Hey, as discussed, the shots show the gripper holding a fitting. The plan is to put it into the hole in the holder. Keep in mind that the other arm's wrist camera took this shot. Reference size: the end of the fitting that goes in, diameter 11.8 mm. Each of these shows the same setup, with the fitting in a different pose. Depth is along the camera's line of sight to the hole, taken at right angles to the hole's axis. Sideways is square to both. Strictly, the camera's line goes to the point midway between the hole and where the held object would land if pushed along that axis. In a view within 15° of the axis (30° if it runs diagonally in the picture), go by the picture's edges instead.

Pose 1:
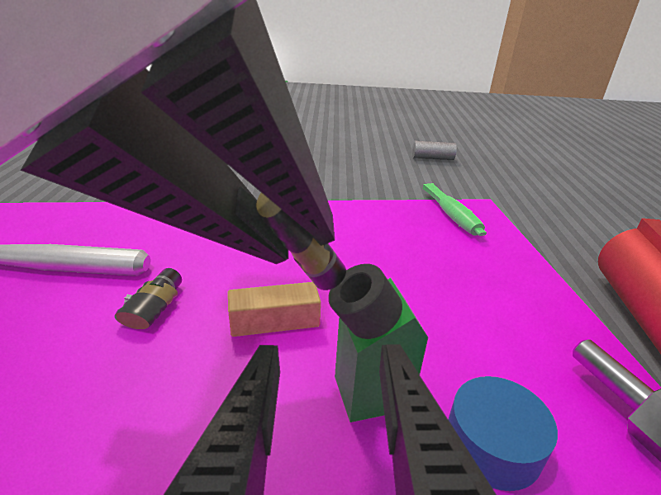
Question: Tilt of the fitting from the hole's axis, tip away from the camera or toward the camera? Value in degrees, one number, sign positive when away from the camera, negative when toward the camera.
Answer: 0
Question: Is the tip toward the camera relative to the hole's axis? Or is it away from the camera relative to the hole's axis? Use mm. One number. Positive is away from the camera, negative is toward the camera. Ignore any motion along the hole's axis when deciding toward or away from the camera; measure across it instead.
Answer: 2.3
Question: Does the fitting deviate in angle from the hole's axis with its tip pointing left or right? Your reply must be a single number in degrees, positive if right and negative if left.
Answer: 0
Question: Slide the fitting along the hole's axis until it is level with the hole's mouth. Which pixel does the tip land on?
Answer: [342, 291]

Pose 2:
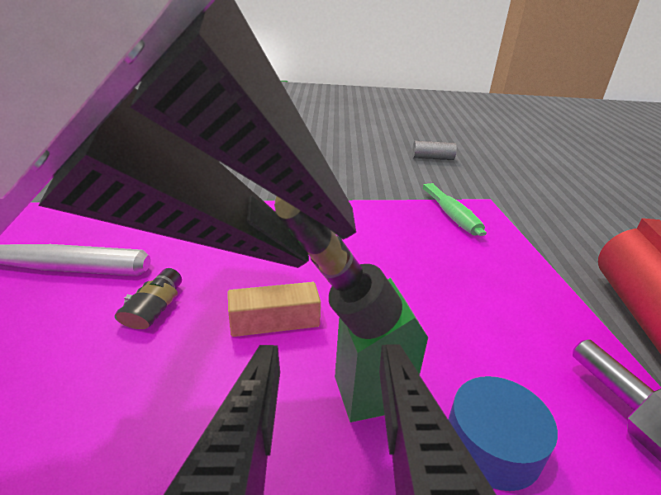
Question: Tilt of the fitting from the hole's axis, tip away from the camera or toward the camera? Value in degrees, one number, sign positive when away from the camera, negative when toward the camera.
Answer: 0
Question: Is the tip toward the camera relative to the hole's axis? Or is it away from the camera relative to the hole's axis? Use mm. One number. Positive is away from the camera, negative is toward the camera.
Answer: 0.0
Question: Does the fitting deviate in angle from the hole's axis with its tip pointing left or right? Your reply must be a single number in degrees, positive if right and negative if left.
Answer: 0
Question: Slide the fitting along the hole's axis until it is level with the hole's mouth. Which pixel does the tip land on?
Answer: [355, 287]

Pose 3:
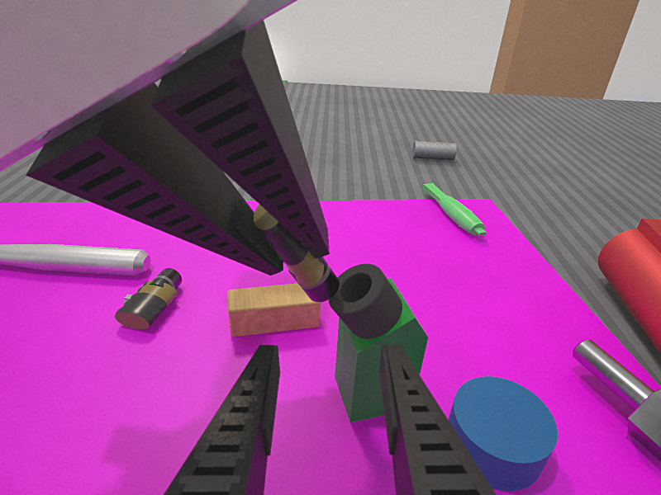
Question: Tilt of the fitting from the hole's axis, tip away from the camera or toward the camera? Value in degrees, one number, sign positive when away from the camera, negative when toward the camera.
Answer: 0
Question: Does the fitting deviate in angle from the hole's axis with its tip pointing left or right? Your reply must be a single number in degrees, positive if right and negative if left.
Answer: -3
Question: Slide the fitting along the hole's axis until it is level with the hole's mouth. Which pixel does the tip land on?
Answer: [331, 297]

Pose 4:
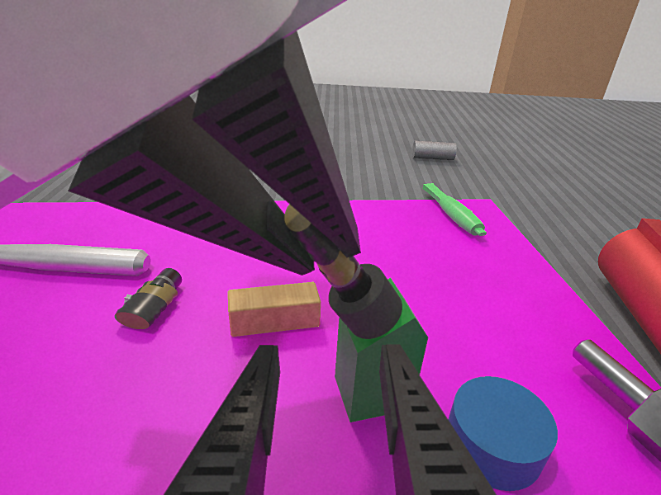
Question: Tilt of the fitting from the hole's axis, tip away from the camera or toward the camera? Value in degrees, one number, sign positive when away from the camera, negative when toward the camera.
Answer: 0
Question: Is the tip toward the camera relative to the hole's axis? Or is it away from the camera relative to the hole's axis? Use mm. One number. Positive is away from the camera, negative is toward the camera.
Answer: 0.1
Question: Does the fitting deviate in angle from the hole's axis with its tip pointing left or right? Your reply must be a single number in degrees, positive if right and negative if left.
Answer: 0
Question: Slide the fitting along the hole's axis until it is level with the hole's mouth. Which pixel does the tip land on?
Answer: [355, 287]

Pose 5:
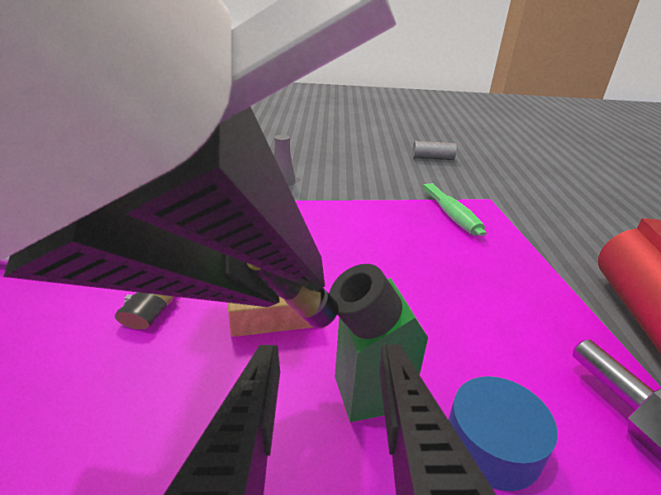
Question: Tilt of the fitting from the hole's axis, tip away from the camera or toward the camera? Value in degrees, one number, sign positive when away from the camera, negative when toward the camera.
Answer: 2
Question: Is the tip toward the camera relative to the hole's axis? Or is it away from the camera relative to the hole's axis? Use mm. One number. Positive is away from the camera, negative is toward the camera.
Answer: -0.8
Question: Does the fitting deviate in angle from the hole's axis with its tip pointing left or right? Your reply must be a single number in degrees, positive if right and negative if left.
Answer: 3
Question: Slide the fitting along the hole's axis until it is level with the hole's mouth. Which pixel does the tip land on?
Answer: [324, 314]

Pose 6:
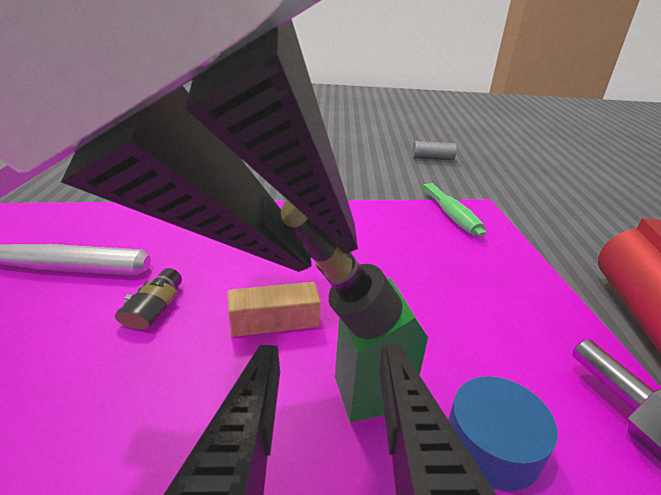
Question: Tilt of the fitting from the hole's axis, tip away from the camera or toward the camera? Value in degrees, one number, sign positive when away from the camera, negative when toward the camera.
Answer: 0
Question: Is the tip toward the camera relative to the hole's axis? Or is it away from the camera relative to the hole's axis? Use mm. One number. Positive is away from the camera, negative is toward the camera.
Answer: 0.0
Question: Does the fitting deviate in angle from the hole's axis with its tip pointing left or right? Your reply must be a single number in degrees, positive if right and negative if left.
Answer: 0
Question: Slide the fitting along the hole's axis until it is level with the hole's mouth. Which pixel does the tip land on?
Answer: [355, 287]

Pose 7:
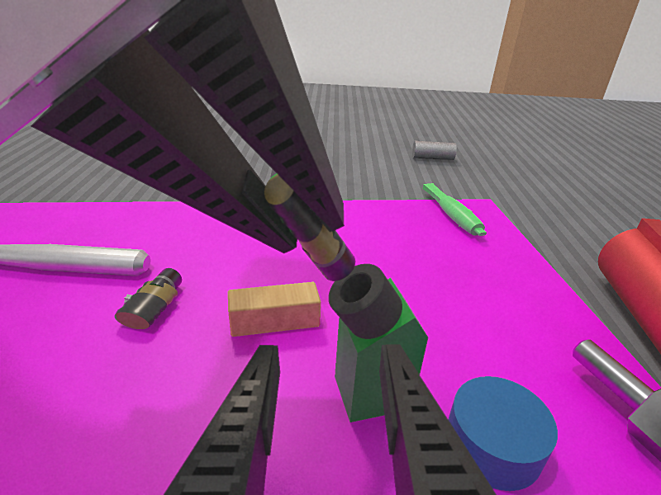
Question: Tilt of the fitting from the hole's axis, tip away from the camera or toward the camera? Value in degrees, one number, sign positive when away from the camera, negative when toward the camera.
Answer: 0
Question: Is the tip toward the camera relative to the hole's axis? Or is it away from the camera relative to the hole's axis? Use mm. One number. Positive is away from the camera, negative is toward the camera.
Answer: 0.0
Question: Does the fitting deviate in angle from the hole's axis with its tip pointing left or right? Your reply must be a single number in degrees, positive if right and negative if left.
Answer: 0
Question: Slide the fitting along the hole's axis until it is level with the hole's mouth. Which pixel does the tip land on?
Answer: [355, 287]

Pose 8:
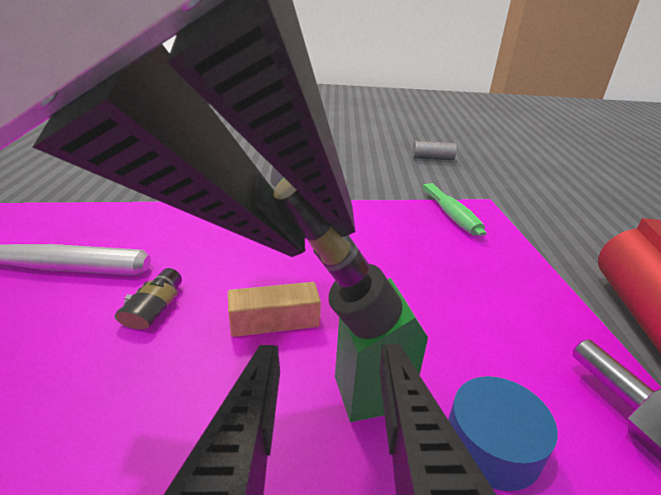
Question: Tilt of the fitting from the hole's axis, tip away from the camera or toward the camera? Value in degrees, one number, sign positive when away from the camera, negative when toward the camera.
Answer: -10
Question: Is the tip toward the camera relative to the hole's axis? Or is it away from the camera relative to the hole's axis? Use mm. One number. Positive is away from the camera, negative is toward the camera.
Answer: -6.3
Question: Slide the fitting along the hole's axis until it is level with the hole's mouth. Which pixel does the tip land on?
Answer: [368, 293]
